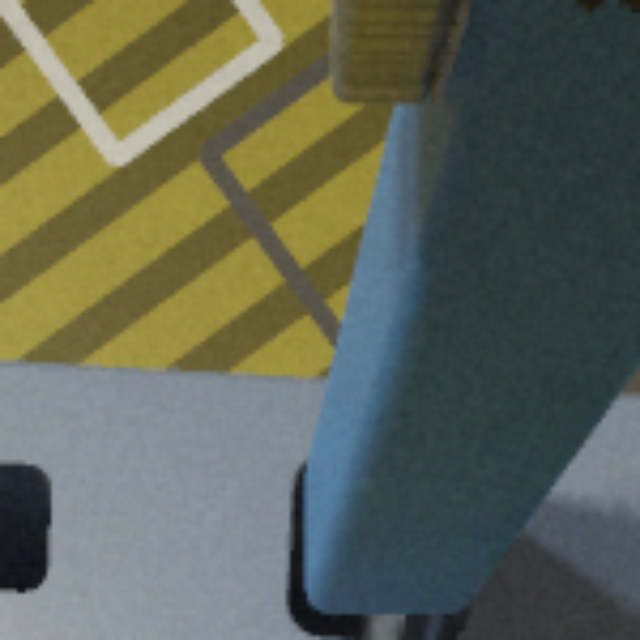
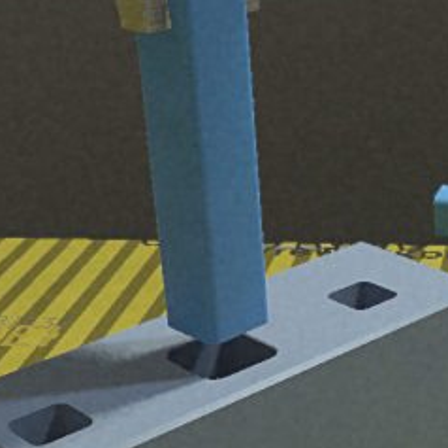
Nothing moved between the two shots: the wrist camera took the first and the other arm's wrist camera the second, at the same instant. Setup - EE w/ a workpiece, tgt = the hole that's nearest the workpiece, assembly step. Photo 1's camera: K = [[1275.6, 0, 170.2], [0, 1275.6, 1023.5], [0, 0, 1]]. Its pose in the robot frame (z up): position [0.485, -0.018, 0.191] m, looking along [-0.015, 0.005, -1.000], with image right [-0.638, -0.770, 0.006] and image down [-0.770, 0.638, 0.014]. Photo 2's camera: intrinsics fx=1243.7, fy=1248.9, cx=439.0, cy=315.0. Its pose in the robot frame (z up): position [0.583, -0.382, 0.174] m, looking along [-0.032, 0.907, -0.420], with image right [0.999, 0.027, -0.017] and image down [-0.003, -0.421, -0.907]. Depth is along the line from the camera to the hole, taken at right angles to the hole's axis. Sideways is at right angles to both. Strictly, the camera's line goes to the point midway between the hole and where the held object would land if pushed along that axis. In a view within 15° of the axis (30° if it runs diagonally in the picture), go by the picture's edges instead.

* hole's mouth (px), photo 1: x=382, y=547
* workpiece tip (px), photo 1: x=390, y=530
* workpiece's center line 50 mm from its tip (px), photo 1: x=488, y=309
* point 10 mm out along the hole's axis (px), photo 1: x=396, y=518
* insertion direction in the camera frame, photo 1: [-0.01, -0.01, 1.00]
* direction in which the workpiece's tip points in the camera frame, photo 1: [0.00, -0.01, 1.00]
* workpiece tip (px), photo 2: x=218, y=322
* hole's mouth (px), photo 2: x=221, y=353
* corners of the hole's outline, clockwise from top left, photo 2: x=159, y=354, x=230, y=326, x=283, y=351, x=212, y=382
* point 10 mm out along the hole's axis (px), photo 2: x=218, y=320
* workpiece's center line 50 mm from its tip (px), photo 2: x=202, y=144
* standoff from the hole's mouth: 9 mm
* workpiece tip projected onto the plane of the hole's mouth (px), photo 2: x=221, y=351
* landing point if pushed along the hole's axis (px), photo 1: x=378, y=554
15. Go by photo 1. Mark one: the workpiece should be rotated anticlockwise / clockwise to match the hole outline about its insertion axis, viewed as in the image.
clockwise
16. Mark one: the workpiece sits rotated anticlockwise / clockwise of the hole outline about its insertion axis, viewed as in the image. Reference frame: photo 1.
anticlockwise
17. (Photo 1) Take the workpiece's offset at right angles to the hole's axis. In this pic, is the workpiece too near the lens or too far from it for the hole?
Too near
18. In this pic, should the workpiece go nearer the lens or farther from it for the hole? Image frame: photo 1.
Farther
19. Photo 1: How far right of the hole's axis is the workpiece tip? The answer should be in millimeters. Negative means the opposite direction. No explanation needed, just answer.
0
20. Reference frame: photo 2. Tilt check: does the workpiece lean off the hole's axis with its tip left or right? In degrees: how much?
left, 1°
